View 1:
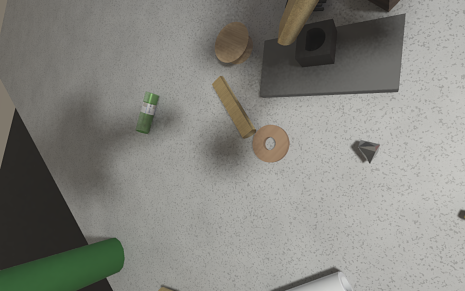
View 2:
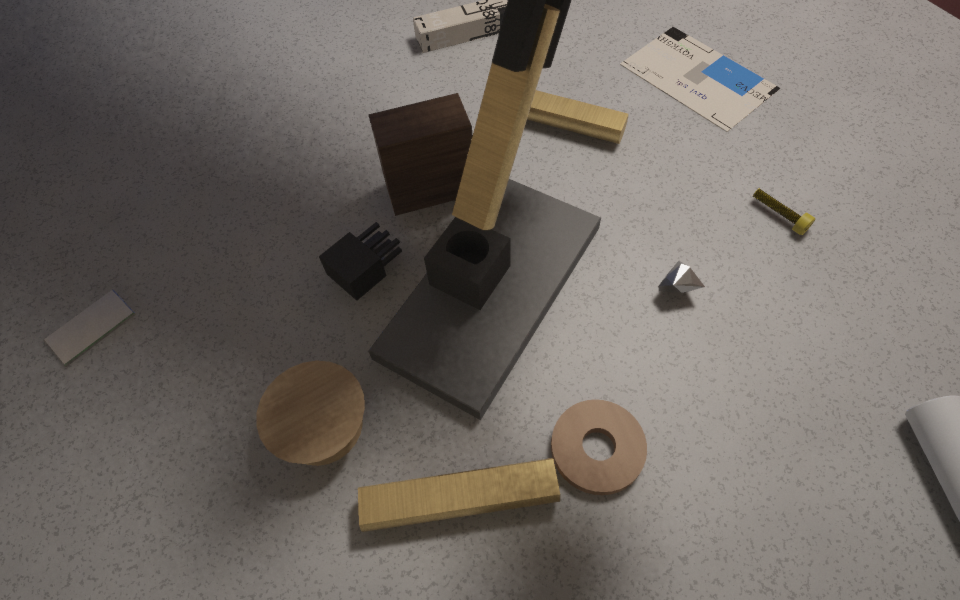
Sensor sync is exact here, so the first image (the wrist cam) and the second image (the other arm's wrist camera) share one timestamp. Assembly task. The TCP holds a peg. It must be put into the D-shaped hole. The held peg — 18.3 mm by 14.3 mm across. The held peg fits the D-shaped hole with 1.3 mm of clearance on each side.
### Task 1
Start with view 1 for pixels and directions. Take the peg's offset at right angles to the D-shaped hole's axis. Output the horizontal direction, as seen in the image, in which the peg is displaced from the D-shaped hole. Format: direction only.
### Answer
left
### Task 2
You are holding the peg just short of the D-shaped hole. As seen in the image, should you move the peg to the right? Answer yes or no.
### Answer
Yes
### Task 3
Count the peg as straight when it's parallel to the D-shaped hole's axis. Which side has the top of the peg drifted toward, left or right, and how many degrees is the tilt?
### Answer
Right, 32.3°
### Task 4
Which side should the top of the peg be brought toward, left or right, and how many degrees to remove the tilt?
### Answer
Left, 32.3°
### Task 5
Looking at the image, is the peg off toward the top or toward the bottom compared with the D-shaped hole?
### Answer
It's off toward the bottom of the image.
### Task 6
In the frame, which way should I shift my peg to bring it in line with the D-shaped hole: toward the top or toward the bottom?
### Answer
top
